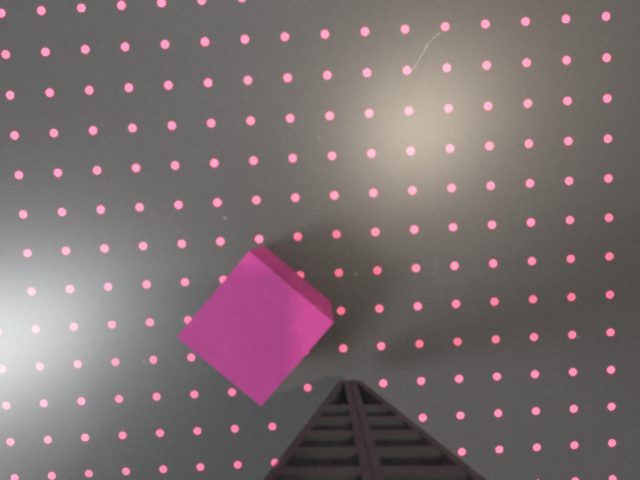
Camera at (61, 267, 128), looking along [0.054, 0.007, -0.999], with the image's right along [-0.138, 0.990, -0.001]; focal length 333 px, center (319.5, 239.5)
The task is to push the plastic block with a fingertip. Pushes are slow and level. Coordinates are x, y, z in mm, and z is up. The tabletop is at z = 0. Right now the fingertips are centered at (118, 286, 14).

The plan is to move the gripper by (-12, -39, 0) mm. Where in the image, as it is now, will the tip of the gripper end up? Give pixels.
(244, 341)

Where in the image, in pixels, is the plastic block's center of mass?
(262, 317)

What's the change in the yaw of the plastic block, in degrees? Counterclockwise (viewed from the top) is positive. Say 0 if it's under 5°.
-45

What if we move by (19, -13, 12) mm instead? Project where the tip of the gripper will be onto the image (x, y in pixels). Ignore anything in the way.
(305, 461)

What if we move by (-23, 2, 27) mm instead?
(377, 357)
